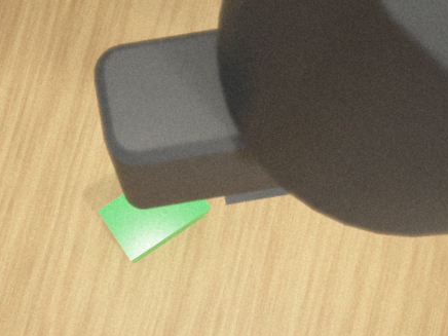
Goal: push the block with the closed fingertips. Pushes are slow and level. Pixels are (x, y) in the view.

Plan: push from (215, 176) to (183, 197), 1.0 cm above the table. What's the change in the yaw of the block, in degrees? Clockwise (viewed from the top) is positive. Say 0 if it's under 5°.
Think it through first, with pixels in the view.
In the view, it goes mostly left.
The center of mass is at (154, 213).
The push's line passes through the center of mass.
Pushing left, through the center of mass, slides it with almost no turn.
Answer: 0
